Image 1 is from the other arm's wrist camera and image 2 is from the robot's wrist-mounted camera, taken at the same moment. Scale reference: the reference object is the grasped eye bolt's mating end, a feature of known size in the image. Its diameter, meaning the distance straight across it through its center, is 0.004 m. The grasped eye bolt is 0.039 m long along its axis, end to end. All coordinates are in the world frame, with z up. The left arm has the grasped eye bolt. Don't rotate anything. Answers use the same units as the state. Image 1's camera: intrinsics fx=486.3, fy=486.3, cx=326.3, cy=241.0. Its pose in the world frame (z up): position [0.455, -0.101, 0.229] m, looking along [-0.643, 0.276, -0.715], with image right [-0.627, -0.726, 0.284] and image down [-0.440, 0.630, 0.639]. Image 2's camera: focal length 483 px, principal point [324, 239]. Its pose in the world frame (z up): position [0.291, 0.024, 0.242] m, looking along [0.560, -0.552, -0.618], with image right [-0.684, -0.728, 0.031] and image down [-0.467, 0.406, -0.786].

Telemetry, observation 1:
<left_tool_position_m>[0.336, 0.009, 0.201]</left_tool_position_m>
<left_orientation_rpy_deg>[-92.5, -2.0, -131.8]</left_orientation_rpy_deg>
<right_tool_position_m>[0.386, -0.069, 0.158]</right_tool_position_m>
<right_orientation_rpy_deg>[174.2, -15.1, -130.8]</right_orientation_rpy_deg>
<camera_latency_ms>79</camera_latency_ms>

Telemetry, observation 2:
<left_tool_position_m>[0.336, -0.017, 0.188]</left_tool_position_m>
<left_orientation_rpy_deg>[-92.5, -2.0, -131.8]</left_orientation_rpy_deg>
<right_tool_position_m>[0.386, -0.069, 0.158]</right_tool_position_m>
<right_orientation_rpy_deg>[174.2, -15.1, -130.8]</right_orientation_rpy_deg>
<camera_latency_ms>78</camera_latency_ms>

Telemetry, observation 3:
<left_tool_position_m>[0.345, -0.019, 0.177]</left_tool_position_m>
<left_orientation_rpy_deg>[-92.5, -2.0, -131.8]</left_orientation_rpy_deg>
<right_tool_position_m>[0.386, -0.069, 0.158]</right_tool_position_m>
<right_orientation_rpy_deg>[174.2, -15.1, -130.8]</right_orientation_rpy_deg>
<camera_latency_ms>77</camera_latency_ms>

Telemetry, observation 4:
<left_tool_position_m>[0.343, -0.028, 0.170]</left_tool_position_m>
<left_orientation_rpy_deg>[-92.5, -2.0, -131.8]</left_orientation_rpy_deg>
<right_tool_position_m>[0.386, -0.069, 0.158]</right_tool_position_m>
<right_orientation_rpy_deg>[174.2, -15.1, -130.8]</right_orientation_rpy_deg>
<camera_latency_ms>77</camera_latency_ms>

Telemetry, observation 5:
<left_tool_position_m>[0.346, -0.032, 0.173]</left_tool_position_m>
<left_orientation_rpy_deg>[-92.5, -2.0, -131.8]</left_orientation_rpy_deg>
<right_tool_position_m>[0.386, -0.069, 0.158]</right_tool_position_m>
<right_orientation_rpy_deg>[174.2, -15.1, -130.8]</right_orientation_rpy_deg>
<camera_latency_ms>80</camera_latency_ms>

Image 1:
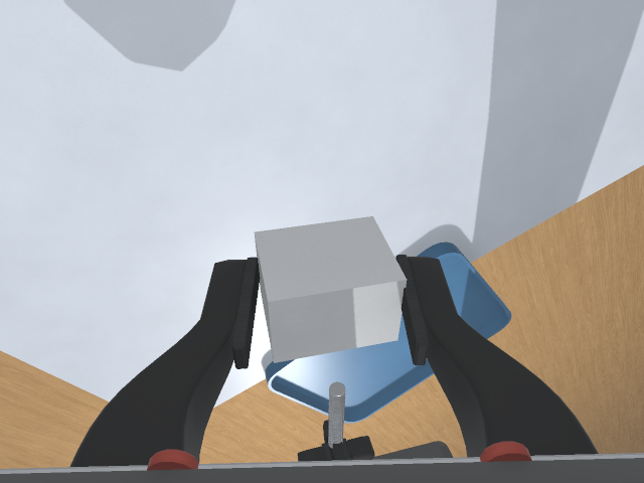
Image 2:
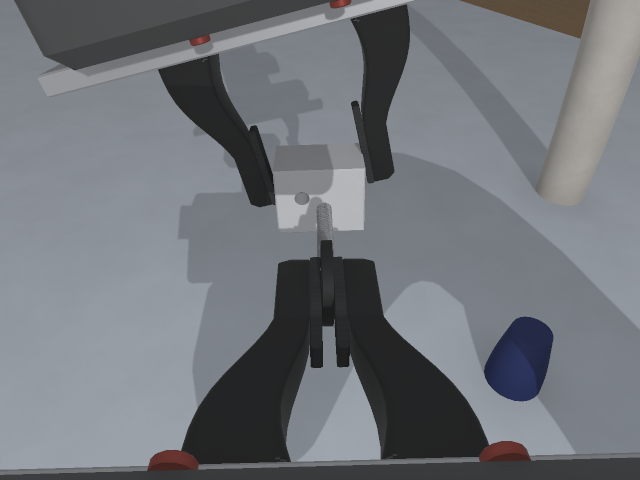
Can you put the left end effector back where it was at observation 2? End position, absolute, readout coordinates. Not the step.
[0.336, -0.017, 0.188]
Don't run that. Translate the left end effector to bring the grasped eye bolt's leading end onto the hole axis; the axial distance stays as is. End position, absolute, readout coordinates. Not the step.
[0.350, -0.027, 0.166]
